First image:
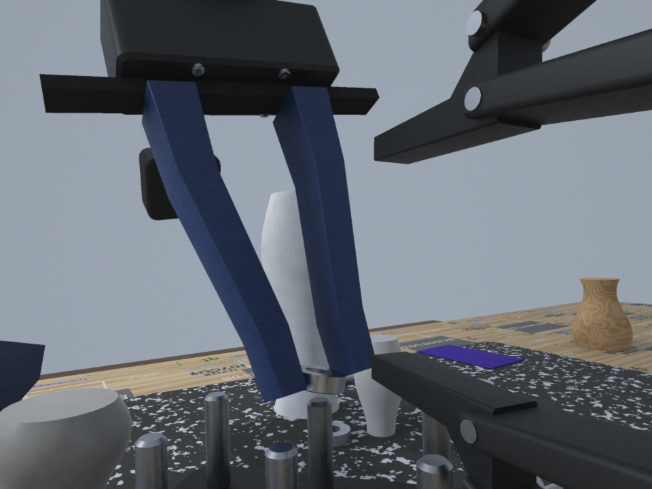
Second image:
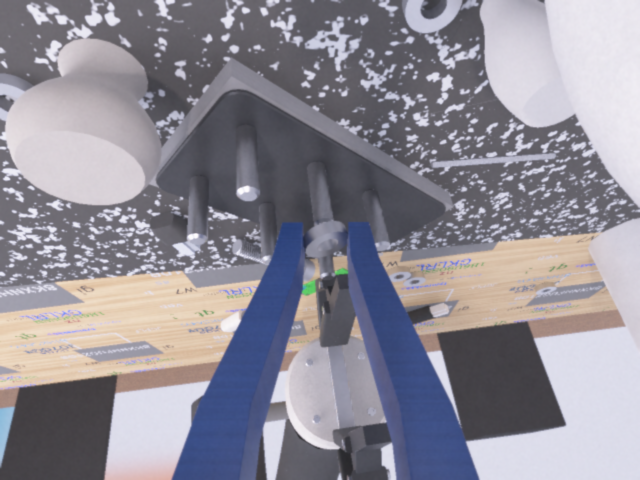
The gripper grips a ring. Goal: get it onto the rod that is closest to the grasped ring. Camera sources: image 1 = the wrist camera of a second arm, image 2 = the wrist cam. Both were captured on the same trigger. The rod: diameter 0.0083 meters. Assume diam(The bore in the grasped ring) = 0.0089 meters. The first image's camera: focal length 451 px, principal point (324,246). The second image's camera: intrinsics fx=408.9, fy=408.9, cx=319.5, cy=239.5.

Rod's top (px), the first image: (319,399)
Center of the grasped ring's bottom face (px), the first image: (315,387)
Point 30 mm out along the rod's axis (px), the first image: (316,309)
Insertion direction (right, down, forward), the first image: [0.03, 1.00, -0.01]
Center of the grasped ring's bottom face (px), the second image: (323,234)
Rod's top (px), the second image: (324,225)
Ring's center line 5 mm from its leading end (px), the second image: (327,244)
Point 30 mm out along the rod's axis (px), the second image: (333,292)
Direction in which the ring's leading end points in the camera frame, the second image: [-0.32, -0.82, 0.46]
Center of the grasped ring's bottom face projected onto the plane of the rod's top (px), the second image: (322,225)
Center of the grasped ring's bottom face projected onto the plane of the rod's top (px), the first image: (316,399)

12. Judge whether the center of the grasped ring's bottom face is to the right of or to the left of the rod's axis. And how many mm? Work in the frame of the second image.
Left, 1 mm

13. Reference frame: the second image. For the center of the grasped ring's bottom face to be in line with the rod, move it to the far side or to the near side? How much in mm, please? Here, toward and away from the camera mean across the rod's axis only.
0 mm

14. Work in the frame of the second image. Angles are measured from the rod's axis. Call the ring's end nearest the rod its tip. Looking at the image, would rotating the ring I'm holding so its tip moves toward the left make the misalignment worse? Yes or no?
Yes

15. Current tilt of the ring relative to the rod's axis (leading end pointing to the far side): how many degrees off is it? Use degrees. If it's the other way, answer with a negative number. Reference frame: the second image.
-1
